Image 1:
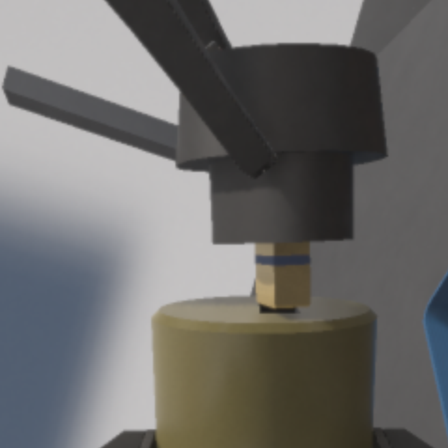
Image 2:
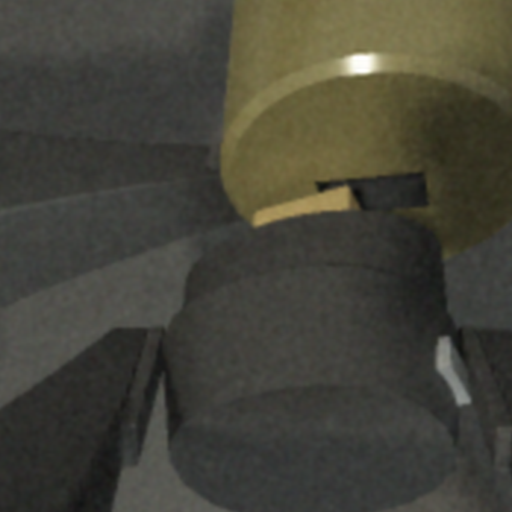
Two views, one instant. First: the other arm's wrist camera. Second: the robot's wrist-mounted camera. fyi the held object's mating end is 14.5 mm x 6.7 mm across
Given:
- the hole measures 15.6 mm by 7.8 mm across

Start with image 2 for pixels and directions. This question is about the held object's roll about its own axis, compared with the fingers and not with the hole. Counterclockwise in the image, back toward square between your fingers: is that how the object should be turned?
No
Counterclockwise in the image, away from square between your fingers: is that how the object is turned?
Yes
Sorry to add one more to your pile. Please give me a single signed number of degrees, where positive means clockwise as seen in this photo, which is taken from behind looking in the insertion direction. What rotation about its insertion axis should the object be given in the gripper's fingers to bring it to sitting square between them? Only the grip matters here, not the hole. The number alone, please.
23
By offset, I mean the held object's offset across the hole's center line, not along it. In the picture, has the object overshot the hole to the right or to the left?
It has overshot to the left.
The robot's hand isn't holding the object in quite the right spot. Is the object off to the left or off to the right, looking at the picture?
It's off to the left.
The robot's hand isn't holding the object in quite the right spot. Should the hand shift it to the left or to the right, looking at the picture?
It should shift it to the right.
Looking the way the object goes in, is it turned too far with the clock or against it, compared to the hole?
Against it
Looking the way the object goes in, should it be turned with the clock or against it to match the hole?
With it
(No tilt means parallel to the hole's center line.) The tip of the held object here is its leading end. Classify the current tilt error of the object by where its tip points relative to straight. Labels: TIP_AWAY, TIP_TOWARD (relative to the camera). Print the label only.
TIP_AWAY
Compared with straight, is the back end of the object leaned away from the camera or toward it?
Toward the camera
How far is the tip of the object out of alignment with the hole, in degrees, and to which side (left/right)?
2 degrees, left
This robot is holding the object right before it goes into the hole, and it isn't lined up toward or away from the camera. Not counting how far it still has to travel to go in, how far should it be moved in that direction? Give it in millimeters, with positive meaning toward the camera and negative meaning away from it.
+1.8 mm
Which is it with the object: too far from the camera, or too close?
Too far from the camera, 1.8 mm.
